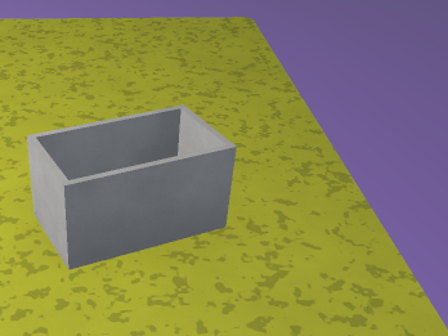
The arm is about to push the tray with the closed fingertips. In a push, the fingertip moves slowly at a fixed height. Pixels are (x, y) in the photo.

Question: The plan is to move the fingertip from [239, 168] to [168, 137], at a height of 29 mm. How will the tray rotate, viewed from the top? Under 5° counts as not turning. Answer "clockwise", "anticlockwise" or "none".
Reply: anticlockwise

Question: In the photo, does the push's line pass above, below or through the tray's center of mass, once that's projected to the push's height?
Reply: Above it

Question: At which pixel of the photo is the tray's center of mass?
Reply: [129, 189]

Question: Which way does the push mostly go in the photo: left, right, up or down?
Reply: left
